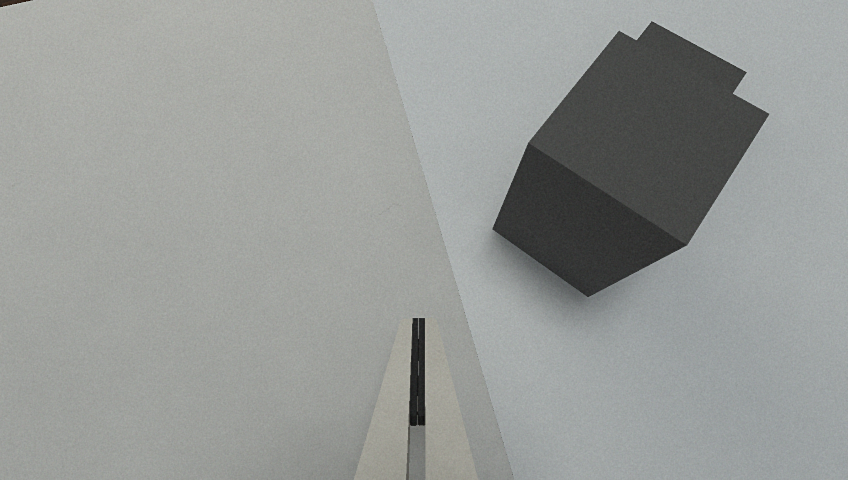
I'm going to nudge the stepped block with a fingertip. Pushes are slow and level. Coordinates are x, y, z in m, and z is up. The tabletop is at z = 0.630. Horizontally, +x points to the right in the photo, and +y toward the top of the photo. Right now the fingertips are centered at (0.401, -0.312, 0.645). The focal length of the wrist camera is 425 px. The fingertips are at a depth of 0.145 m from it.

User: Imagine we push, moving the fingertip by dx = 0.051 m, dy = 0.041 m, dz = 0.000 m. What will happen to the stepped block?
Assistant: It slides along with almost no turn.

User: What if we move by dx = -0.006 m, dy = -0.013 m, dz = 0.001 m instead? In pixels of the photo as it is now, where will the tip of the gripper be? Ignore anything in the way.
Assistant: (399, 362)
